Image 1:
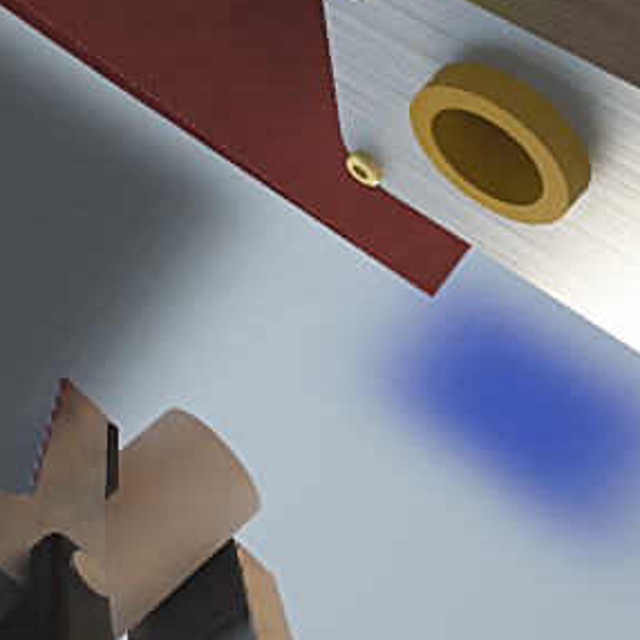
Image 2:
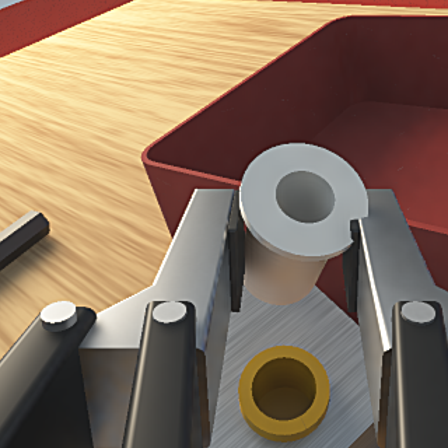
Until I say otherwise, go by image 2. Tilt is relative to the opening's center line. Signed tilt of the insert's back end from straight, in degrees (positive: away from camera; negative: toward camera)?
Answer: -11°

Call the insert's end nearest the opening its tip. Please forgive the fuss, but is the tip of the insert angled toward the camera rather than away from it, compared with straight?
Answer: No

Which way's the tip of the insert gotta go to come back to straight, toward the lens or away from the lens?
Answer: Toward

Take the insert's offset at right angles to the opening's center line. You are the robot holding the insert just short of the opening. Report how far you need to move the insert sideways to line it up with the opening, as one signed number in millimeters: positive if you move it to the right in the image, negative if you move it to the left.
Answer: +1 mm

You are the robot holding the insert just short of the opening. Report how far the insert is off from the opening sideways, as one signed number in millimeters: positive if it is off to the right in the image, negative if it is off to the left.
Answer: -1 mm

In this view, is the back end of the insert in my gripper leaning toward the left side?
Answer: No

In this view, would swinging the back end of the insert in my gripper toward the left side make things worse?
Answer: No

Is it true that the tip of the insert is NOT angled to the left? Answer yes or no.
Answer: no

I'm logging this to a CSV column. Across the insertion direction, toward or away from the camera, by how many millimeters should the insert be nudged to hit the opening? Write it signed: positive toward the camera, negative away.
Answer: 1

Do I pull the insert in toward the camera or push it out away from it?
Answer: Pull it in toward the camera, 1 mm.
